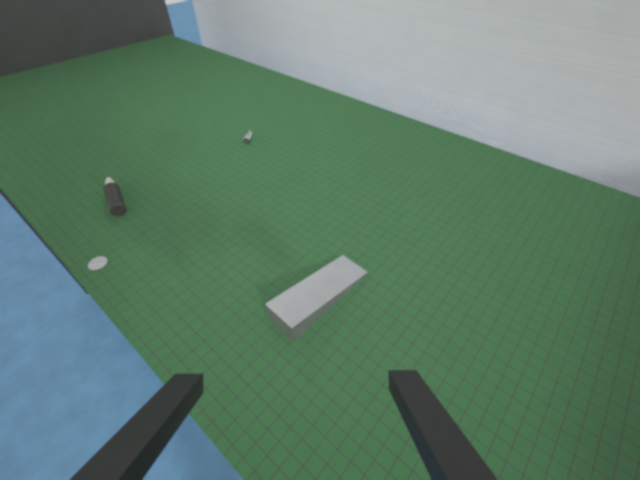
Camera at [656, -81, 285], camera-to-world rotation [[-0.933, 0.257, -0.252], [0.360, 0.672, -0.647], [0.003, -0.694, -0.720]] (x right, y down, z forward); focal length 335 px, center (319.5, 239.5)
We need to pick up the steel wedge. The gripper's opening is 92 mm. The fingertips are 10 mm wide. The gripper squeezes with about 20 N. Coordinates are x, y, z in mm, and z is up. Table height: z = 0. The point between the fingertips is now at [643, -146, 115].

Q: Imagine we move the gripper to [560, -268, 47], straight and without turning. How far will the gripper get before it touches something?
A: All the way

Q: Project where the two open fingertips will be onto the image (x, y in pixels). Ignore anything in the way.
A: [294, 255] and [391, 254]

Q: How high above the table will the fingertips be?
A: 47 mm

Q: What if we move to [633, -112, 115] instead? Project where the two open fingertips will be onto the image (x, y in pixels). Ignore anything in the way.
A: [238, 446] and [447, 442]

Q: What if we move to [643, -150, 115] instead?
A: [202, 375] and [384, 372]

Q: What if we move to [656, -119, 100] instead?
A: [191, 459] and [387, 455]
